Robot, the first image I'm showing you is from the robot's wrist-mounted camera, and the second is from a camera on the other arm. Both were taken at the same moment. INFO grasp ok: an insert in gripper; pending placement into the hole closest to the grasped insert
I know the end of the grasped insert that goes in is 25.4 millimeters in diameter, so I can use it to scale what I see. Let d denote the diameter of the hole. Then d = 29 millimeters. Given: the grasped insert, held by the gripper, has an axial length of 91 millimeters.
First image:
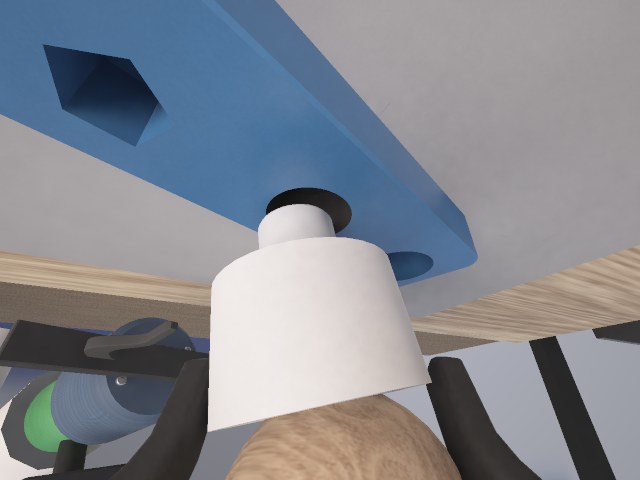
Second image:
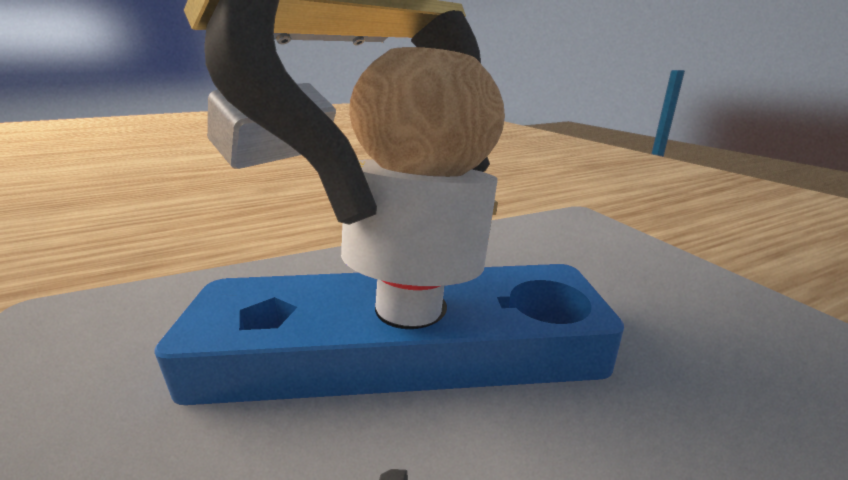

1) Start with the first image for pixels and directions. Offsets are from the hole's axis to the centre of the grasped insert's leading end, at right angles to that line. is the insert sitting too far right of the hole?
no
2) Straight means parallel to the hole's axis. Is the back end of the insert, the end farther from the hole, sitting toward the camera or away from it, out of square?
Toward the camera
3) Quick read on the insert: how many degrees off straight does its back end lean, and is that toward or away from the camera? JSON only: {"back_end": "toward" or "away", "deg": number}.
{"back_end": "toward", "deg": 2}
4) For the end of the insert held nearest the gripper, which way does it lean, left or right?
right
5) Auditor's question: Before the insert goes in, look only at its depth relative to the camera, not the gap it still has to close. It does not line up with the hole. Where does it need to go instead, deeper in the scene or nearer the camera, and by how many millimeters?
Nearer the camera, 3.3 mm
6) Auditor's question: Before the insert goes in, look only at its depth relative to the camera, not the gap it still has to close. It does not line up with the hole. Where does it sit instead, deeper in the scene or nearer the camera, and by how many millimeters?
Deeper in the scene, 3.3 mm
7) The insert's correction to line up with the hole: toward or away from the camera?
Toward
